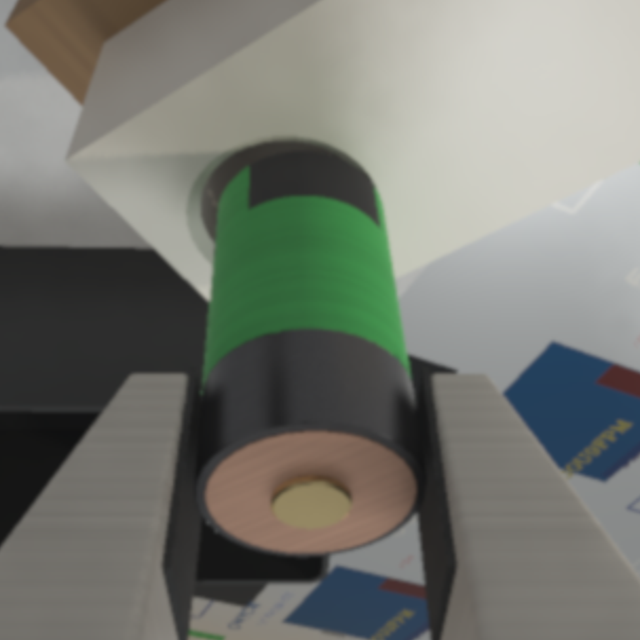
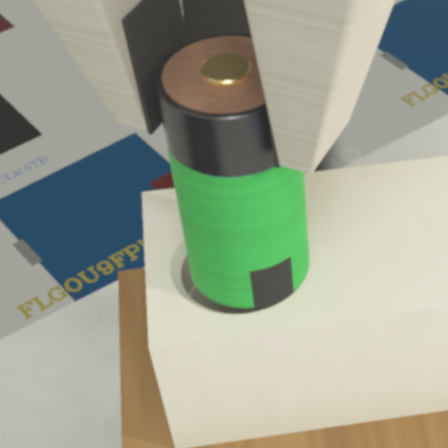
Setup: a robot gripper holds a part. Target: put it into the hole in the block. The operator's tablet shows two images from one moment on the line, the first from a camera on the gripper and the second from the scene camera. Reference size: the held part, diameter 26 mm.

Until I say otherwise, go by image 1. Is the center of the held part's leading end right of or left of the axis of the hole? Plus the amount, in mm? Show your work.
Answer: Tip at (300, 219), hole at (284, 218)
Gap along the axis ≈ 0.2 mm
Pushed straight in, it lands at (300, 218)
Its miss has a component of 16.1 px right
Scale that way ≈ 6.42 px/mm
Offset = 16.1 / 6.42 = 2.5 mm
Answer: Right, 2.5 mm
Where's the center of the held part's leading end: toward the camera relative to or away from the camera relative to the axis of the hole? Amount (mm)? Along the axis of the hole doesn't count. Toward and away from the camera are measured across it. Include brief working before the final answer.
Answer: Image 1: tip at (300, 219), hole at (284, 218)
Image 2: tip at (250, 264), hole at (240, 262)
Let g be the gap along the axis, d the offset away from image 1's camera, and s the offset to the right in image 1
s ≈ 2.5 mm
In image 1 it looks 0.1 mm out along the axis: 0.62 g + 0.78 d - 0.01 s = 0.1
In image 2 it looks -0.8 mm out along the axis: 0.71 g - 0.59 d - 0.39 s = -0.8
Solving: g = 0.2 mm, d = 0.0 mm
Answer: 0.0 mm
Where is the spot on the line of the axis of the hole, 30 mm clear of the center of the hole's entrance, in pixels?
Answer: (285, 363)
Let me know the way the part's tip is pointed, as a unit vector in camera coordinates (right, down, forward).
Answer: [-0.03, -0.66, 0.75]
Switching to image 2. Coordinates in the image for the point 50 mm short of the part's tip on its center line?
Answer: (226, 72)
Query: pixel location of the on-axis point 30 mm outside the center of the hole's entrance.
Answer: (224, 156)
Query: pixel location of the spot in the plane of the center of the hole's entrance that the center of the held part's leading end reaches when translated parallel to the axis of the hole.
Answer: (250, 265)
